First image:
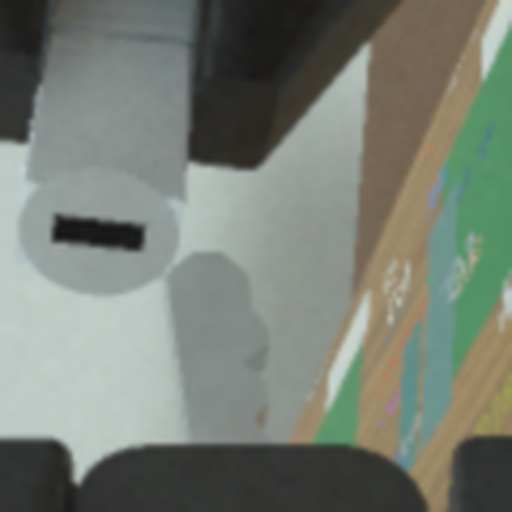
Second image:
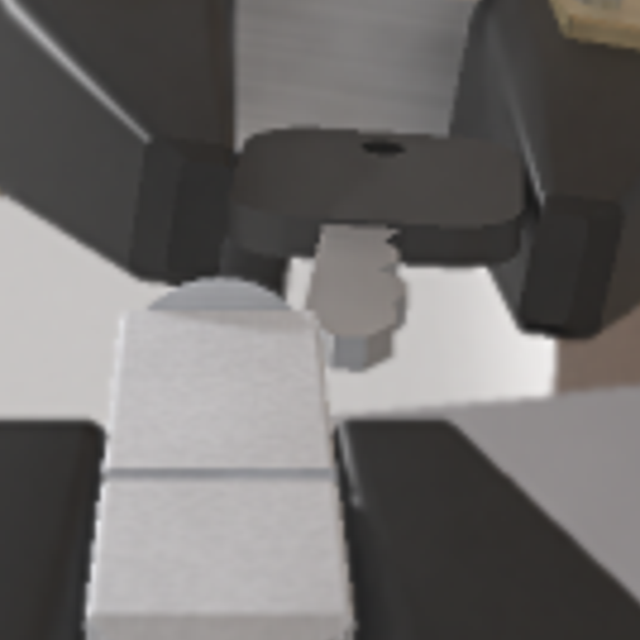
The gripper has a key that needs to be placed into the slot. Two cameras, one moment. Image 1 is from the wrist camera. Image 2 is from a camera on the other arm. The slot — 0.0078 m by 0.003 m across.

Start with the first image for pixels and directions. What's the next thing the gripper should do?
Tilt the key's back end 7.5° left, pivoting on its tip. Move the key 9.1 mm left and 0.5 mm to the near side. Then slide it straight in.
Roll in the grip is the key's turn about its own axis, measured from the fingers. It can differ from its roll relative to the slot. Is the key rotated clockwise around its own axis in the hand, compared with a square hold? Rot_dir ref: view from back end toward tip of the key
Yes
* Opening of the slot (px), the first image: (98, 232)
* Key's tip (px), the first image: (205, 263)
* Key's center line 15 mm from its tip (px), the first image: (227, 386)
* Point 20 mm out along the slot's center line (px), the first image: (80, 394)
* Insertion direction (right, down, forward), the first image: [-0.01, -0.61, 0.79]
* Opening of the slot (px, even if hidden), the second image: (219, 368)
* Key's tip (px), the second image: (348, 353)
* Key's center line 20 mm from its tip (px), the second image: (366, 255)
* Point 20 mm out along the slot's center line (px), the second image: (219, 265)
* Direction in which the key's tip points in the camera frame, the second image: [-0.13, 0.32, -0.94]
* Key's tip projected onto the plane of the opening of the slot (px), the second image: (350, 367)
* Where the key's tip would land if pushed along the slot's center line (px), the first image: (206, 246)
